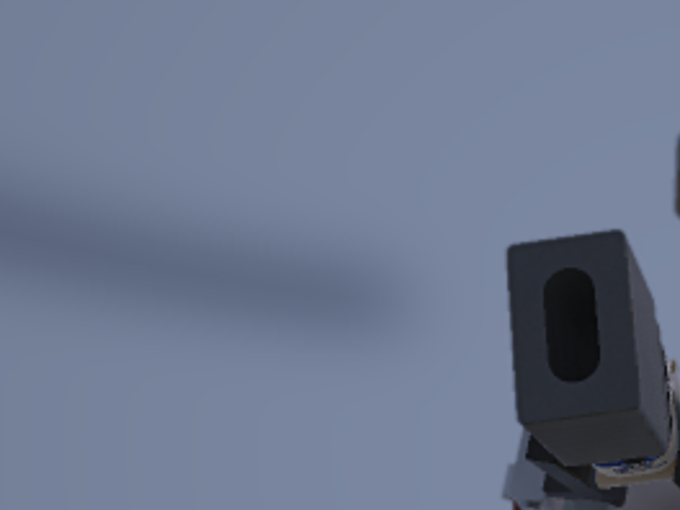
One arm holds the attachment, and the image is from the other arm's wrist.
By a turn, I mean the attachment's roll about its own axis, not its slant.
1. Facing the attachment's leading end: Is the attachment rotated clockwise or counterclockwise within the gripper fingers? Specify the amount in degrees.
counterclockwise, 17°
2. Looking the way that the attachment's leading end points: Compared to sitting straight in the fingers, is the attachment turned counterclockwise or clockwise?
clockwise
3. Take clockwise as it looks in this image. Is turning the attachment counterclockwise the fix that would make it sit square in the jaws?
no
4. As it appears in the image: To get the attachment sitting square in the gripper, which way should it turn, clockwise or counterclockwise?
clockwise
